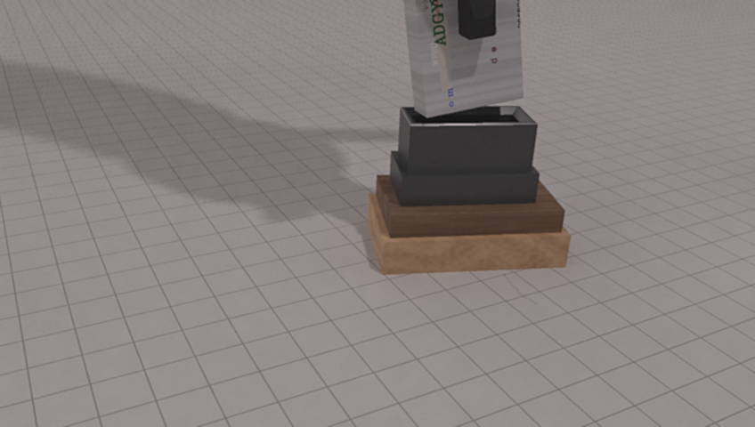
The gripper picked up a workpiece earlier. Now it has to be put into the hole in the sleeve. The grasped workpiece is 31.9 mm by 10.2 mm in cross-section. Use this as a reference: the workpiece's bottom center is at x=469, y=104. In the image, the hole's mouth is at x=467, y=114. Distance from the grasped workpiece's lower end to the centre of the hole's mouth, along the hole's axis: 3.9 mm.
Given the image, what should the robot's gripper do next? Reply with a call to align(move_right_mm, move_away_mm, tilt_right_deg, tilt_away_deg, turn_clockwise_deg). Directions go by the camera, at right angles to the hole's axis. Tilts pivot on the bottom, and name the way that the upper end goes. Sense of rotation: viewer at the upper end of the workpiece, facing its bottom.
align(-0.1, 2.2, 9, -2, 10)

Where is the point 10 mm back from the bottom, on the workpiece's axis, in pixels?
x=466, y=72

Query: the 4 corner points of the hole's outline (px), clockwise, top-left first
x=412, y=109, x=513, y=108, x=524, y=119, x=418, y=121

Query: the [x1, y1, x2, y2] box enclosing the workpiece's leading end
[414, 92, 523, 118]

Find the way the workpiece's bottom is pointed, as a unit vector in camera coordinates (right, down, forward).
[0.12, 0.92, 0.38]

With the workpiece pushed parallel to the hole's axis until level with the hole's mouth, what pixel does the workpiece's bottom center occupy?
x=467, y=116
